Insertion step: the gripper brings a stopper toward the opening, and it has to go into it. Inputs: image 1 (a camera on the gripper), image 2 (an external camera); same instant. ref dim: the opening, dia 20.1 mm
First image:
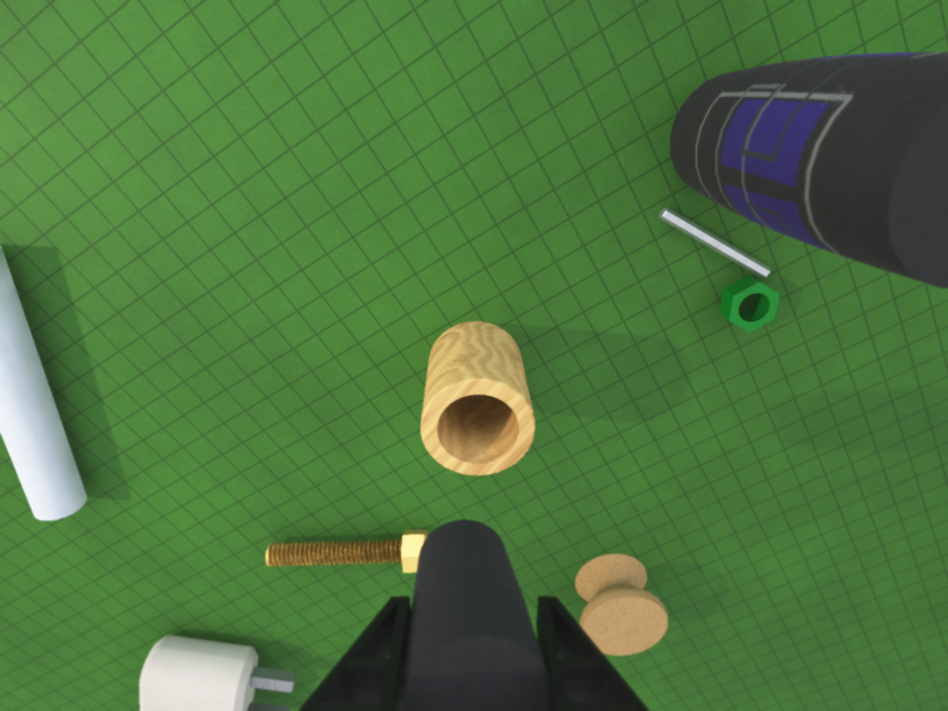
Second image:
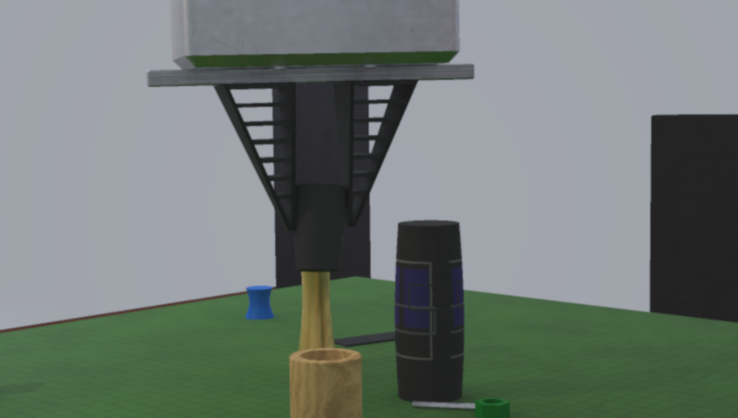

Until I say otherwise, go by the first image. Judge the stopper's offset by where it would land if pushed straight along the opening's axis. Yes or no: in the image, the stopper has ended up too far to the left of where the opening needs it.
Yes
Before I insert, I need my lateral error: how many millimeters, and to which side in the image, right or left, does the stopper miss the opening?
3.9 mm, left
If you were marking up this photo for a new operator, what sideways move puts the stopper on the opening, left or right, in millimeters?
Right, 3.9 mm
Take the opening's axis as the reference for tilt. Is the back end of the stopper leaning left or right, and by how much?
Right, 4°
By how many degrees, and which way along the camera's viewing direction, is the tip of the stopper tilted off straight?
11° away from the camera
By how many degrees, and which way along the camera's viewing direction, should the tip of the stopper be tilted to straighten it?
11° toward the camera
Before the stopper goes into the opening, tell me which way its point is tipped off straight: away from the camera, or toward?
Away
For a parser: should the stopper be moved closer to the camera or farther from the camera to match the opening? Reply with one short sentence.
It should be moved closer to the camera.
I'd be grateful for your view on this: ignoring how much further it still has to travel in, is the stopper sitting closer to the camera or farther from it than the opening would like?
farther
